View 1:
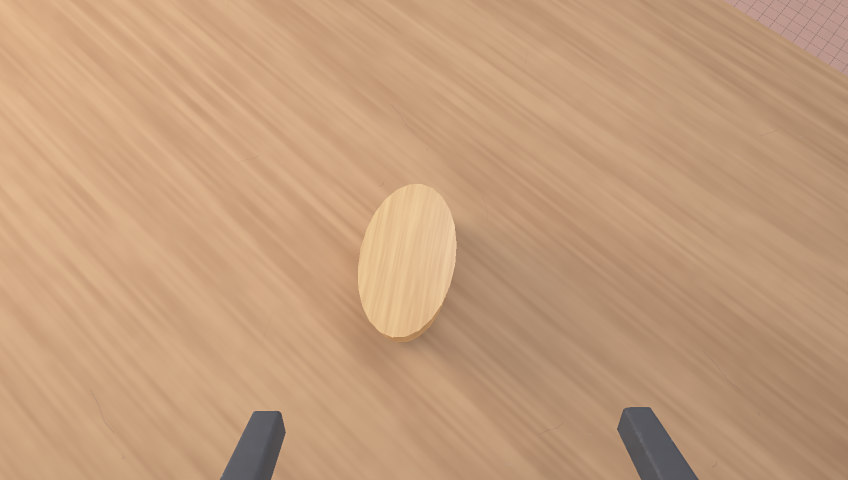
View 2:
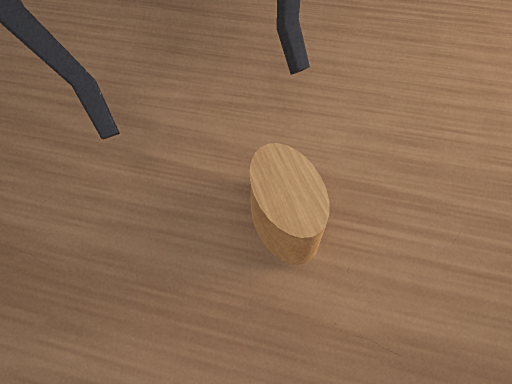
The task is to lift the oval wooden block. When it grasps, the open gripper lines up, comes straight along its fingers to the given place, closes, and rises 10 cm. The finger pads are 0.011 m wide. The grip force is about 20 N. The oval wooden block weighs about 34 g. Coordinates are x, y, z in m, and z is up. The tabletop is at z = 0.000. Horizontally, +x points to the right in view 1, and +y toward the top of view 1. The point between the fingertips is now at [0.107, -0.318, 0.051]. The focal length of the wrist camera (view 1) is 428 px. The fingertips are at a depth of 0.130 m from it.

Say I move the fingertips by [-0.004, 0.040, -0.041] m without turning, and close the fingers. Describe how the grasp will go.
It's held firmly, and lifts cleanly.
